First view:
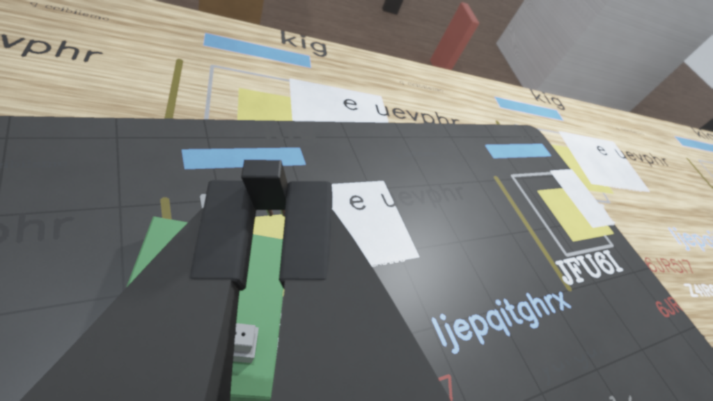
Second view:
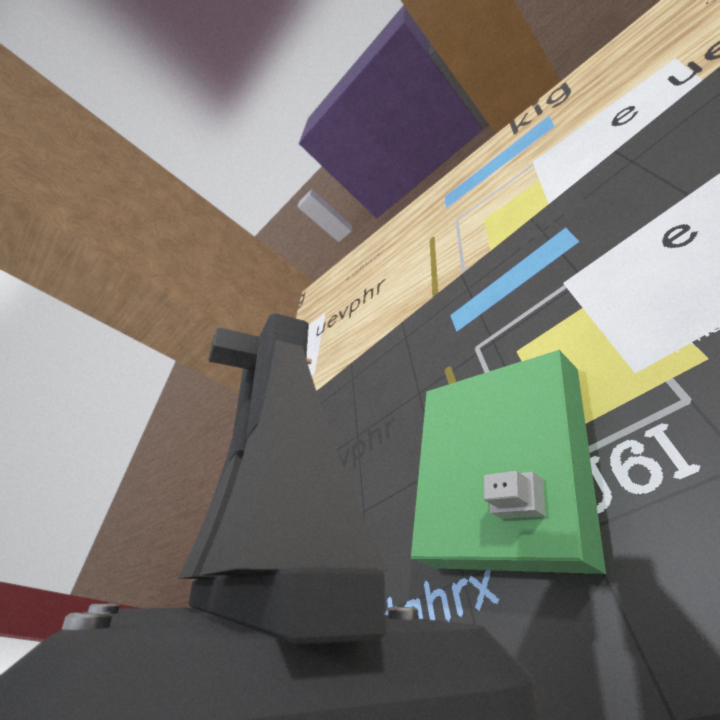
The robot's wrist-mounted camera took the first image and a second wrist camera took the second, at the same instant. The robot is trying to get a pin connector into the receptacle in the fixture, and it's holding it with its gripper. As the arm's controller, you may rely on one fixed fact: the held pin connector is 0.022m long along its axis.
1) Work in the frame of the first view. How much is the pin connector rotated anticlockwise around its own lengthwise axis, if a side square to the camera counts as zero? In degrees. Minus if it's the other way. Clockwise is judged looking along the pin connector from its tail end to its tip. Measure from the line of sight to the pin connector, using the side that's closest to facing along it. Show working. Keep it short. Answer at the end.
Across its tip, its midline runs from (268, 214) to (286, 214)
Square to the camera, that would run from (268, 217) to (286, 211)
So it's rolled about 22° clockwise
Answer: -22
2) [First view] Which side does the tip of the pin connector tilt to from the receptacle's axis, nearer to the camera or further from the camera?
further
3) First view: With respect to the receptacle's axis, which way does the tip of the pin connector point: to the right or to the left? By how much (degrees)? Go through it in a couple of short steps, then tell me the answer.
Tip at (277, 214)
20 mm back along its center line: (263, 172)
If it were straight, that would be at (294, 162)
The difference has a component of 26.2 px to the left
At about 4.7 px/mm, that's 26.2 / 4.7 = 5.6 mm
Its tail end leans asin(5.6 / 20) = 16° that way, so its tip points to the right
Answer: right, 16°
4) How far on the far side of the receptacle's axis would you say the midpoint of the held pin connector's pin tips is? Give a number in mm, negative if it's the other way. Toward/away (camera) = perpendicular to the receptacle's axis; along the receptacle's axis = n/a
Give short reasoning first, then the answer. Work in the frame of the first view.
The first view: tip at (277, 214), receptacle at (238, 333)
The second view: tip at (308, 364), receptacle at (499, 485)
Let g be the gap along the axis, d the offset away from the first view's camera, and s the offset to the right in the first view
s ≈ -0.1 mm
In the first view it looks 30.0 mm out along the axis: 0.35 g + 0.94 d = 30.0
In the second view it looks 48.8 mm out along the axis: 0.58 g + 0.36 d - 0.73 s = 48.8
Solving: g = 83.5 mm, d = 0.8 mm
Answer: 0.8
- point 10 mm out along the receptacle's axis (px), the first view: (241, 324)
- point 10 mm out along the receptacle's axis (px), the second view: (482, 474)
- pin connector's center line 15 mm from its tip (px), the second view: (244, 351)
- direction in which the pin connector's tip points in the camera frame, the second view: [0.90, 0.20, 0.38]
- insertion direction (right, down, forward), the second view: [0.71, 0.49, 0.51]
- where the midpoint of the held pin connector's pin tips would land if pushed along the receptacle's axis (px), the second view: (499, 483)
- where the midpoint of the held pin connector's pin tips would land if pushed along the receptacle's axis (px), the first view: (239, 332)
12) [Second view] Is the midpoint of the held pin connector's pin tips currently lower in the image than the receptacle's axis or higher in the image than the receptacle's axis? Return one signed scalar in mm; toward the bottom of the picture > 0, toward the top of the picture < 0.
-0.4
